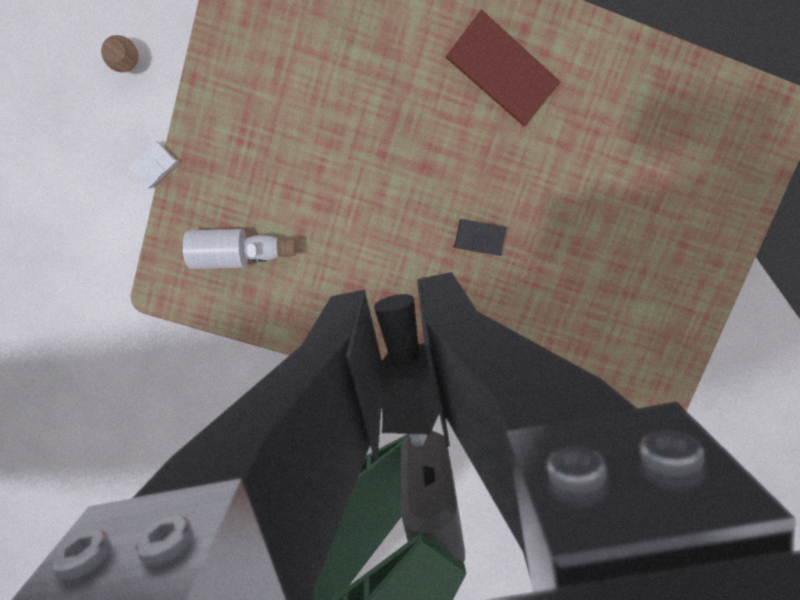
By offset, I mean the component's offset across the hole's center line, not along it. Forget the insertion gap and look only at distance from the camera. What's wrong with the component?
Too far from the camera.
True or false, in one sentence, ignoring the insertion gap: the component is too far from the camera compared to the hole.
True, it is too far from the camera.
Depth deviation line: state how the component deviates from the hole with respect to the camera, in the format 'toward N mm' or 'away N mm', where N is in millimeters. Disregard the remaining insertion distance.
away 1.9 mm
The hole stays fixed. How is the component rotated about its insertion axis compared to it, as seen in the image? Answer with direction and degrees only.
clockwise 18 degrees
